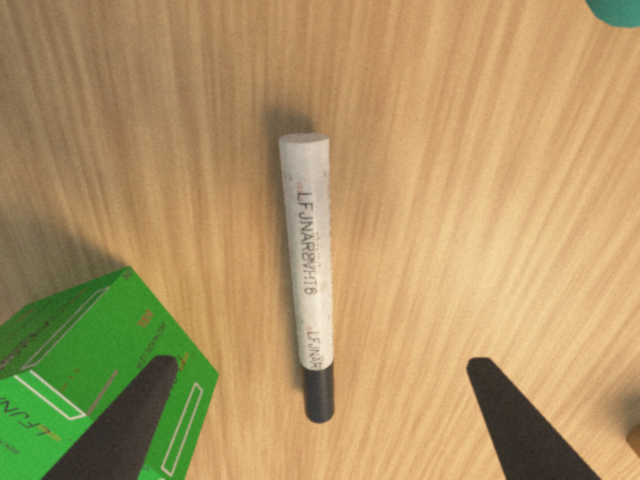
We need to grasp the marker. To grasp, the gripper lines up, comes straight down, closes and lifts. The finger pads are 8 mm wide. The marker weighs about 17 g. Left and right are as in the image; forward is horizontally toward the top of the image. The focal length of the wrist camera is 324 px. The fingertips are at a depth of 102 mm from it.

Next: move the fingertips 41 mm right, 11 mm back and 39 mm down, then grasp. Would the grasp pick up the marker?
No

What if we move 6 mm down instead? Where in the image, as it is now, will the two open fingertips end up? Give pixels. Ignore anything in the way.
(184, 347) and (460, 349)

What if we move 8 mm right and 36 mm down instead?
(231, 290) and (452, 291)

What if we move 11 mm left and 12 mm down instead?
(159, 333) and (421, 334)

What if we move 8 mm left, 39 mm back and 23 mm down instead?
(199, 381) and (409, 382)

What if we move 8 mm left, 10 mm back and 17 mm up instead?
(134, 434) and (452, 436)
